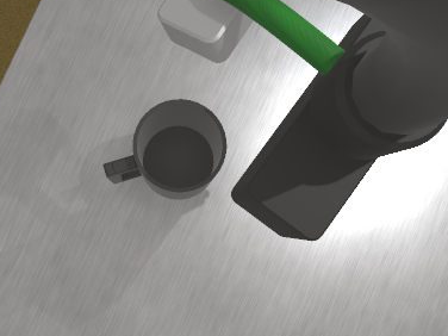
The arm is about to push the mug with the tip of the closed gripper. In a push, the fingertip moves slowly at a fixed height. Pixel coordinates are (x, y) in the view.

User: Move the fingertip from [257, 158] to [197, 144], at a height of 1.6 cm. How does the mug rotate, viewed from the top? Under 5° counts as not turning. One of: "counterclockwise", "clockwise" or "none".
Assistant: counterclockwise
